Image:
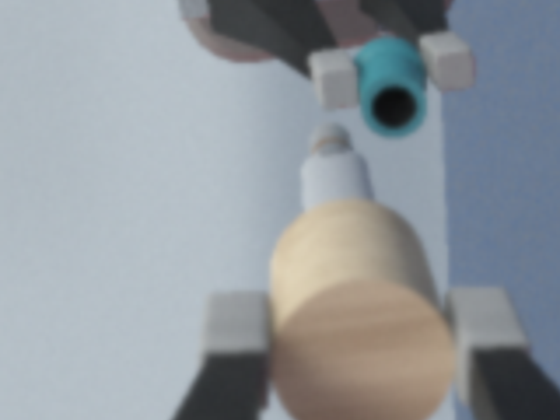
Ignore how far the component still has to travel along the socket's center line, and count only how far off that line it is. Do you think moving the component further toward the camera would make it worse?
No
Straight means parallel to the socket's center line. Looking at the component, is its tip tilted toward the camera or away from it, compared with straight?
away
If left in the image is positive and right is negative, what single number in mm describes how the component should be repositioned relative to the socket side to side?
-13 mm
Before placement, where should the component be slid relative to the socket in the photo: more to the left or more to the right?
It should be slid more to the right.
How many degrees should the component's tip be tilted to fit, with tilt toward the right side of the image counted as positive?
3°
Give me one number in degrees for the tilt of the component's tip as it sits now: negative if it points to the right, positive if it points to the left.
+3°
